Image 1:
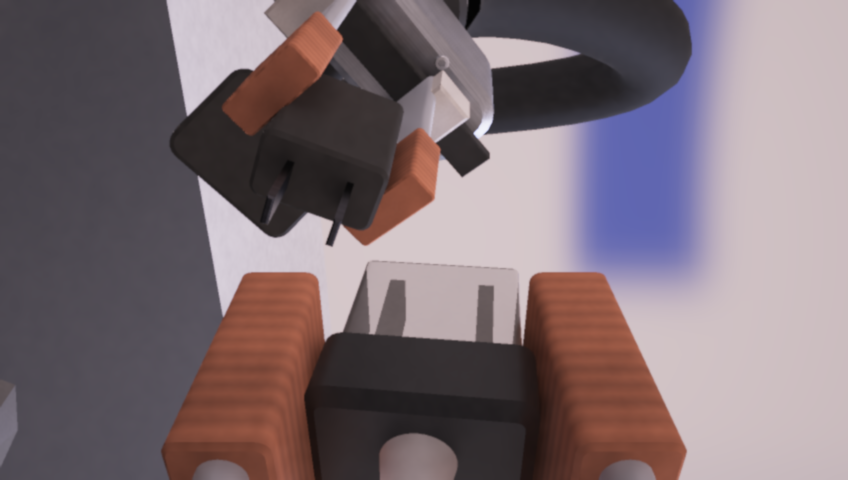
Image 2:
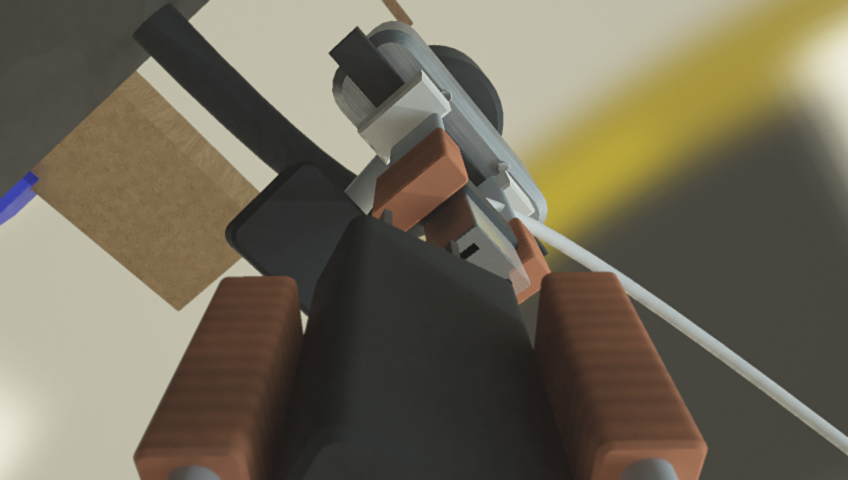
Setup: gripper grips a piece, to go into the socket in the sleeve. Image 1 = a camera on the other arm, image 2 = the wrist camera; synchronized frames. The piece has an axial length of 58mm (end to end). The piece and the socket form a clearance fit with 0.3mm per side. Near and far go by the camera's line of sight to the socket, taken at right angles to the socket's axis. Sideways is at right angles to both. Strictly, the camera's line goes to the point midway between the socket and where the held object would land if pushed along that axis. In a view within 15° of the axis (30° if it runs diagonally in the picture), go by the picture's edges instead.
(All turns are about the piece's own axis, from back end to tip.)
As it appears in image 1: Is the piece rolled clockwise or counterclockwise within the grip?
counterclockwise
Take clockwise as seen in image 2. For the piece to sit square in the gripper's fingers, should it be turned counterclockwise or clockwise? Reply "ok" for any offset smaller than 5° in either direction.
counterclockwise
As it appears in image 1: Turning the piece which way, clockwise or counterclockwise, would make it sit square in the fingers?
clockwise
